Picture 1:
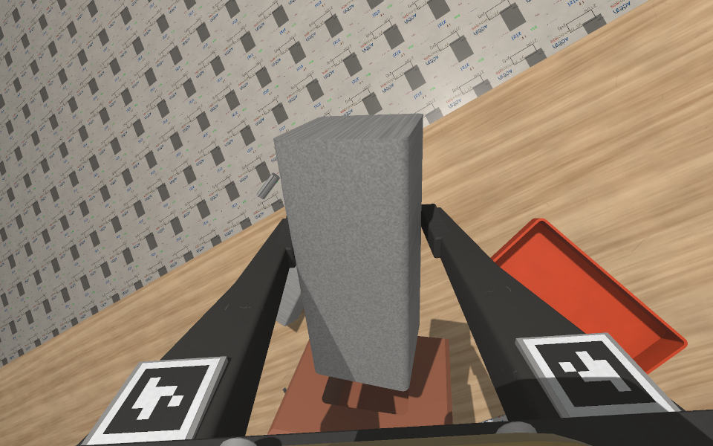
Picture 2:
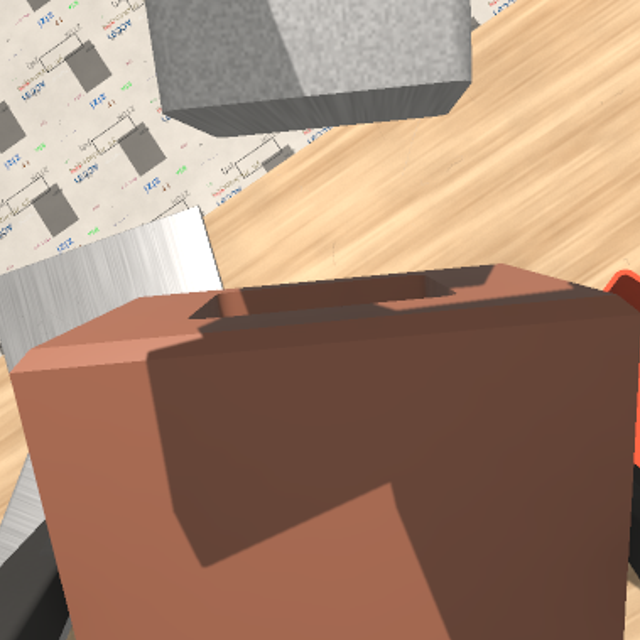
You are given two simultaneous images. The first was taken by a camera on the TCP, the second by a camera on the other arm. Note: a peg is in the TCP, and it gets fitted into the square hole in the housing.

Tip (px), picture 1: (370, 344)
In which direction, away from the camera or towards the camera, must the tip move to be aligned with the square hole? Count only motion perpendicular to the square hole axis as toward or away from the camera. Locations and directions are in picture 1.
Away
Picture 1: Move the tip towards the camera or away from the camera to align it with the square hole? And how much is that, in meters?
0.0070 m away
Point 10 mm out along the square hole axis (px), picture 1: (368, 357)
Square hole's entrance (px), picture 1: (369, 372)
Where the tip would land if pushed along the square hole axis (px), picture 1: (373, 384)
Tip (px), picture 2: (323, 113)
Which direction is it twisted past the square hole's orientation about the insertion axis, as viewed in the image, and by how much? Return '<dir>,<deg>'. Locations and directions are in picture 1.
clockwise,4
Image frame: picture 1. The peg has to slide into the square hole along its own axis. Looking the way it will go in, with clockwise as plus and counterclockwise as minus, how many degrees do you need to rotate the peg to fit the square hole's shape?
-4°
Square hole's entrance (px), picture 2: (321, 294)
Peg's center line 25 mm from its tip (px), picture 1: (367, 299)
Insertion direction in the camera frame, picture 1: [0.07, 0.89, 0.44]
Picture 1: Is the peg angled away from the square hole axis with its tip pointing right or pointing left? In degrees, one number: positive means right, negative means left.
0
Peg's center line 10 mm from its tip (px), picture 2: (317, 33)
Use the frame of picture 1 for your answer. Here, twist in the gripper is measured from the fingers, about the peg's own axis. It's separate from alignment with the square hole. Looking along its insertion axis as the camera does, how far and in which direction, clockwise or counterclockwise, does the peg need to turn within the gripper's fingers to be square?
It needs to turn 17° counterclockwise in the fingers.
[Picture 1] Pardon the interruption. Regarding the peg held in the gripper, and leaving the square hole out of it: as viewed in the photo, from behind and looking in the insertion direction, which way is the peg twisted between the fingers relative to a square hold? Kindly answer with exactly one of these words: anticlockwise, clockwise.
clockwise
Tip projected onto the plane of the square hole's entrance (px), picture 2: (339, 296)
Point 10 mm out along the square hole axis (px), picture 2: (315, 229)
